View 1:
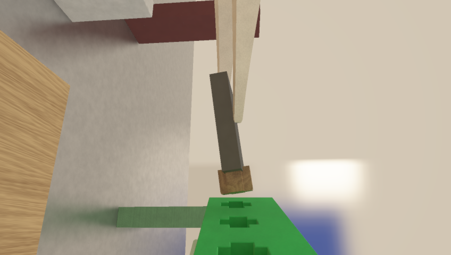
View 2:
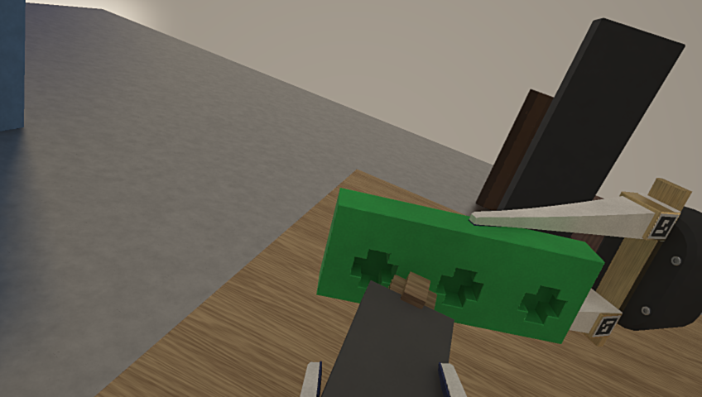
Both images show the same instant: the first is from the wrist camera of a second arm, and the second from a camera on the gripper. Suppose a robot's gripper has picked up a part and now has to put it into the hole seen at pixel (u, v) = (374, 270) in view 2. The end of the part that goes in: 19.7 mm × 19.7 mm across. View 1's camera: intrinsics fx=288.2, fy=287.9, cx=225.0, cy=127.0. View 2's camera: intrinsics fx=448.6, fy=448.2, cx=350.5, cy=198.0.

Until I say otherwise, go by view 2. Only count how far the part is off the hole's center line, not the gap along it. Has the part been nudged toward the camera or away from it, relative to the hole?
Away from it

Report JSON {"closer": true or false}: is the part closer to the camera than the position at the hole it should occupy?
{"closer": false}
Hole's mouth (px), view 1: [235, 204]

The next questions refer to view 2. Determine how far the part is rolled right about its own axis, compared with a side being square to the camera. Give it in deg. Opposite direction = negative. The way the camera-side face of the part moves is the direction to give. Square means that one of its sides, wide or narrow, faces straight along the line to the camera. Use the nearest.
+10
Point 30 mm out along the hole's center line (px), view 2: [376, 312]

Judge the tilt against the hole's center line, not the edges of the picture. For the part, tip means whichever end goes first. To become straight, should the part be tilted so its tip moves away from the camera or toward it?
It should be tilted so its tip moves away from the camera.

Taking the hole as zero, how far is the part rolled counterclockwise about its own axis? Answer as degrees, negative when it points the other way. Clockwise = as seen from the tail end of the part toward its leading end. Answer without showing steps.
-6

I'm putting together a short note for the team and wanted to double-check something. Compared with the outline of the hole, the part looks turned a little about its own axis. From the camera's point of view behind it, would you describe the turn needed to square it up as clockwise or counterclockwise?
Counterclockwise
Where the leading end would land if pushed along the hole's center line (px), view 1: [237, 210]
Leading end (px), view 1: [237, 192]
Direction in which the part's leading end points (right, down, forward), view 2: [0.29, -0.44, 0.85]

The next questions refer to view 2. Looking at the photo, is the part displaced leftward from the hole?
No

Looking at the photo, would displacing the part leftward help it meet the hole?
Yes
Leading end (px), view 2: [411, 291]
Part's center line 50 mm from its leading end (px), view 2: [386, 382]

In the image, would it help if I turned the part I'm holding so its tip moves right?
No

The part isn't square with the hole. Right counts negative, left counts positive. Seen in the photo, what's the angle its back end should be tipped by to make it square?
-16°
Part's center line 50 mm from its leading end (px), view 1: [226, 116]

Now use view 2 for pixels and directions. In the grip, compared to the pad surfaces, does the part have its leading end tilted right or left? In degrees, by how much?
Right, 17°
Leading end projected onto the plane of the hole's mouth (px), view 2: [409, 277]

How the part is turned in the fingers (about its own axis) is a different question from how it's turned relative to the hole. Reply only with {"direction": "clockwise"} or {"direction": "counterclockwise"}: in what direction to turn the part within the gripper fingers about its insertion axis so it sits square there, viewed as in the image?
{"direction": "counterclockwise"}

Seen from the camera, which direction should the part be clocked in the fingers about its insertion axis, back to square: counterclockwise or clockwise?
counterclockwise

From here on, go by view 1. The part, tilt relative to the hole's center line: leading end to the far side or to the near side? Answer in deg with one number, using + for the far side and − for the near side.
-14
